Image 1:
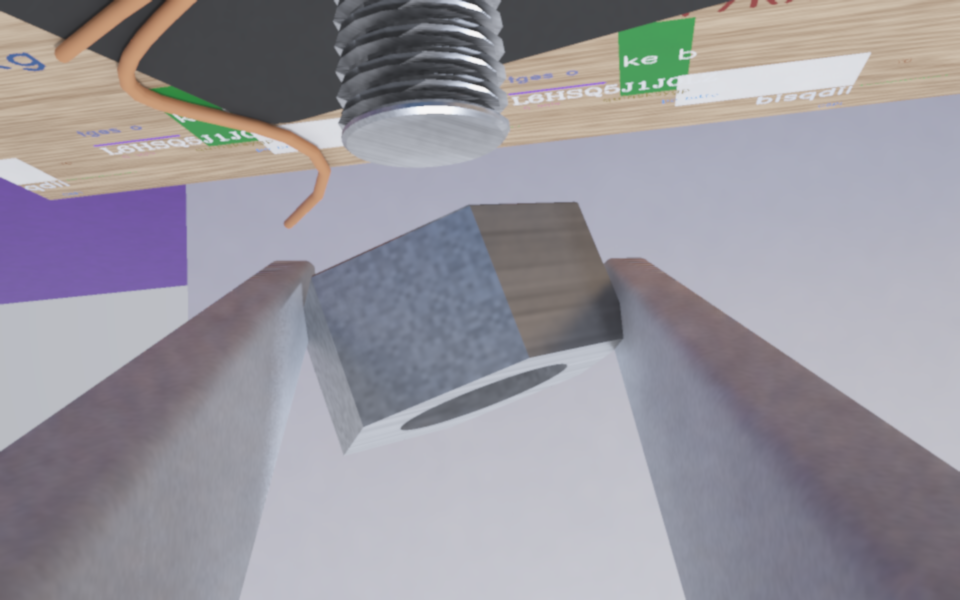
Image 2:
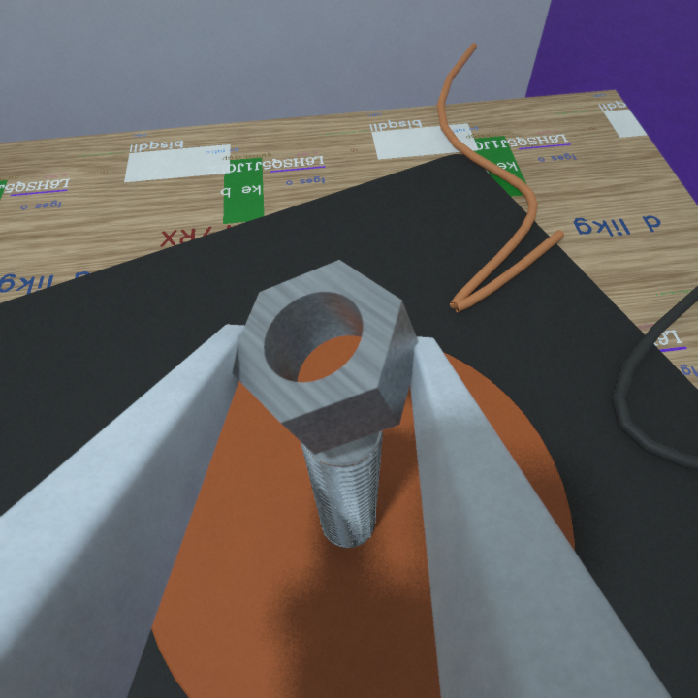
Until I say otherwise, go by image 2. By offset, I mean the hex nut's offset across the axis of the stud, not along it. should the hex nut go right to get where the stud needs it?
no

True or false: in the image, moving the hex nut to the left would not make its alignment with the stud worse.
True

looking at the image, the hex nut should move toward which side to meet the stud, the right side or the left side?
the left side

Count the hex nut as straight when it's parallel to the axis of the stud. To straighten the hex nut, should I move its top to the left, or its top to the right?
Top to the right

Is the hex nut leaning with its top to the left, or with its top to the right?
Top to the left

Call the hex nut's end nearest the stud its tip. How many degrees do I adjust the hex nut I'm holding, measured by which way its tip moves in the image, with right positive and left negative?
-17°

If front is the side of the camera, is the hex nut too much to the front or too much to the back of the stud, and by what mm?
Too much to the back, 7.2 mm.

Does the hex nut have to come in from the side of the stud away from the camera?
Yes
